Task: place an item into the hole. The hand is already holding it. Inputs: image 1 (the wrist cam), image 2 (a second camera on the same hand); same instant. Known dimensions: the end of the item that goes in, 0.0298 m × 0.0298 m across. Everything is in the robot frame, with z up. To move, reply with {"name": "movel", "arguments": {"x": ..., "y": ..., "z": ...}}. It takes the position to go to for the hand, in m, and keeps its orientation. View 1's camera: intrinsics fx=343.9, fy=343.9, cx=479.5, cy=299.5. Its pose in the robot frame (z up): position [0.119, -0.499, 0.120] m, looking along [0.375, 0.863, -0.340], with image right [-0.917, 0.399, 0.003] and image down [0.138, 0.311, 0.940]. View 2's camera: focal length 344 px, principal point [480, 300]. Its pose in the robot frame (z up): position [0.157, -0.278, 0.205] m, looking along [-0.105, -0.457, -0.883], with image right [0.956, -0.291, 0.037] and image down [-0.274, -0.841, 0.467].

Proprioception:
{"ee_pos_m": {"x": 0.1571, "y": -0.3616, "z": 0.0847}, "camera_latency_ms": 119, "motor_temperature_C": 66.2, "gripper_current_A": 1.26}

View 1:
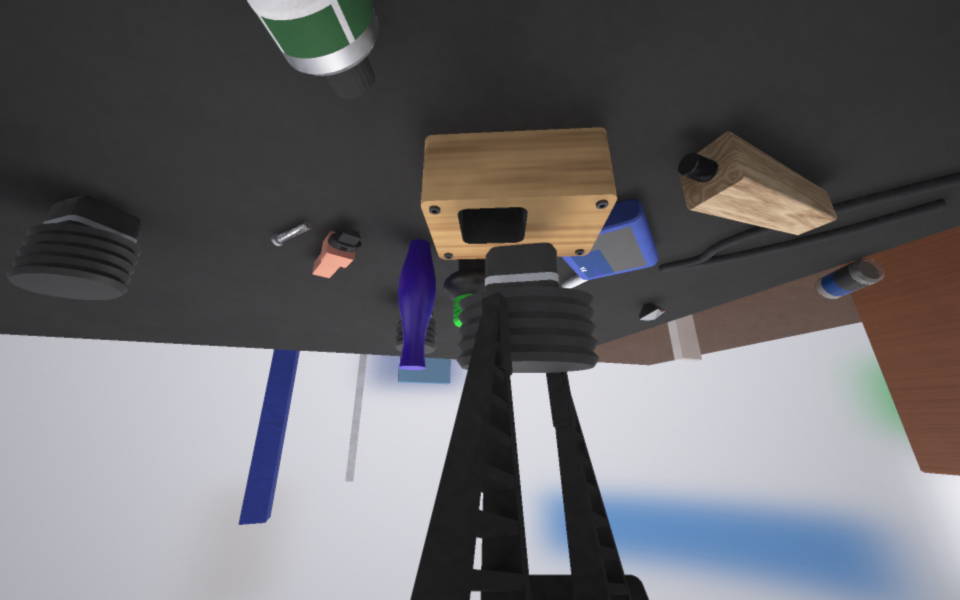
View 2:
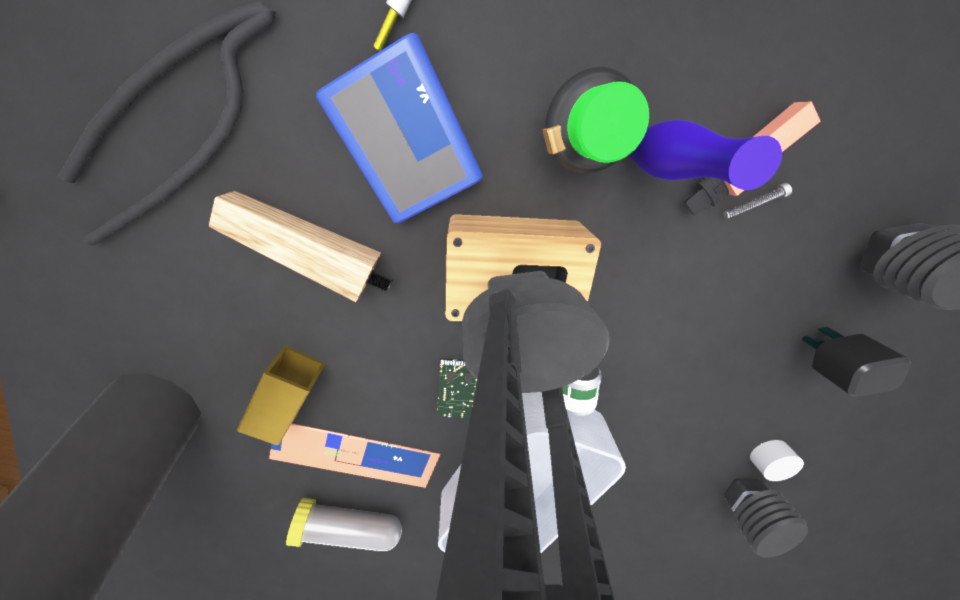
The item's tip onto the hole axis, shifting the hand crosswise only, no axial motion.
{"name": "movel", "arguments": {"x": 0.1687, "y": -0.3686, "z": 0.0847}}
